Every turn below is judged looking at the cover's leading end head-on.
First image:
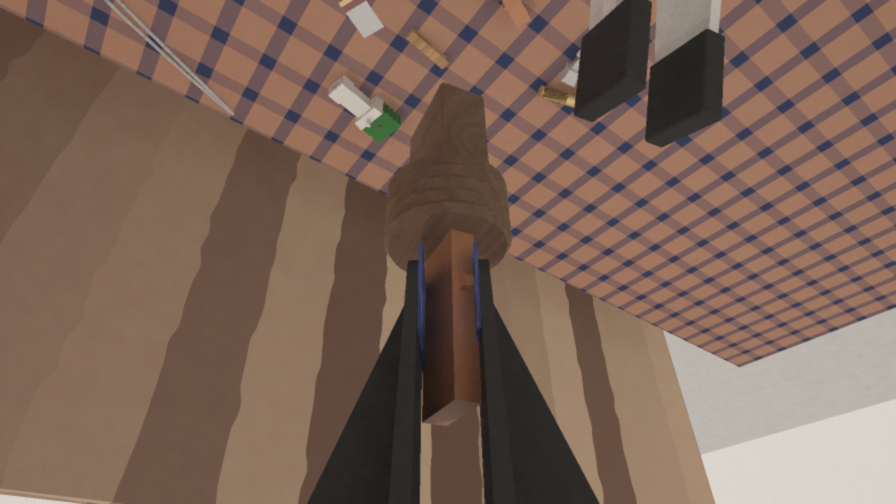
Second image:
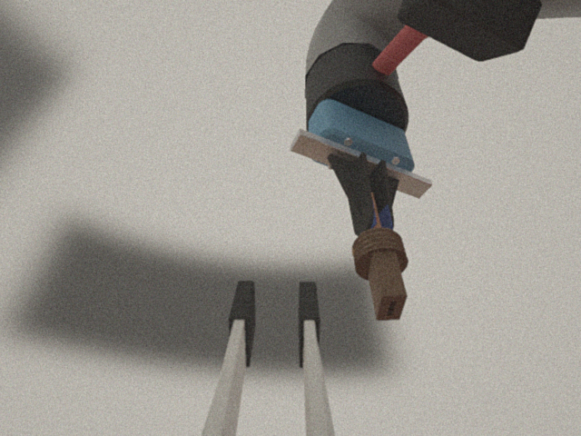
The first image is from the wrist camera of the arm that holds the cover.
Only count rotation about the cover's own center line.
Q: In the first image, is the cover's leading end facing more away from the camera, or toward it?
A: Away
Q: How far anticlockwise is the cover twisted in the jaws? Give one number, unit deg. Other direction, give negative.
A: 25
